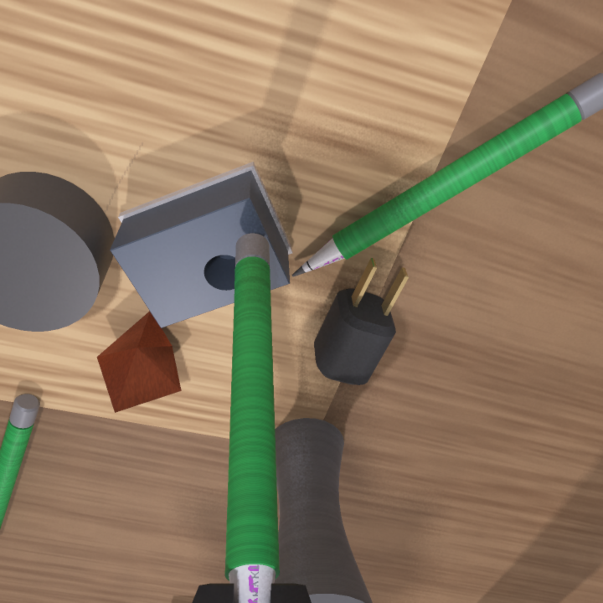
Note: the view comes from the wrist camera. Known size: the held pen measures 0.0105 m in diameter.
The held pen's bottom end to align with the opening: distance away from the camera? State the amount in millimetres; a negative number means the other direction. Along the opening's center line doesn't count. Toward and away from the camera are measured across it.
14.9

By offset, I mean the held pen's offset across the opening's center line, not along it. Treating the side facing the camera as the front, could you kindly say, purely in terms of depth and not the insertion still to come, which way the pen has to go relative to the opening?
Toward the back

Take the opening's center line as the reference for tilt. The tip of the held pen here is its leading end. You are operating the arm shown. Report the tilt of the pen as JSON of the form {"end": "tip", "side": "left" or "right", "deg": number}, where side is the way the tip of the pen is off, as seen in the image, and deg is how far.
{"end": "tip", "side": "left", "deg": 1.7}

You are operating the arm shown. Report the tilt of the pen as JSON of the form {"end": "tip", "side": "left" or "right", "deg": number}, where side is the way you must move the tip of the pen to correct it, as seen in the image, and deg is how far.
{"end": "tip", "side": "right", "deg": 1.7}

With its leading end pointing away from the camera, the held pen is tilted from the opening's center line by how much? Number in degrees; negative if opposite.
-8.7

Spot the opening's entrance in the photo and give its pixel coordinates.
(225, 272)

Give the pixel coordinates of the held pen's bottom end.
(252, 244)

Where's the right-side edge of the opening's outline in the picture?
(245, 274)

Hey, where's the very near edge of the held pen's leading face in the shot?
(253, 233)

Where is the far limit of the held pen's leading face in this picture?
(251, 255)

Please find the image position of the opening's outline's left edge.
(203, 271)

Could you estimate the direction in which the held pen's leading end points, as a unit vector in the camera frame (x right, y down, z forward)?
[-0.06, -0.69, 0.72]

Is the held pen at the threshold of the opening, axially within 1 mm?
no

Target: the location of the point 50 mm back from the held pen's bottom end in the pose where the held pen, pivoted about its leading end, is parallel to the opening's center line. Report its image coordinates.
(248, 343)

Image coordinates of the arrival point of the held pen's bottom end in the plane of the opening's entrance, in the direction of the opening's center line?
(252, 236)
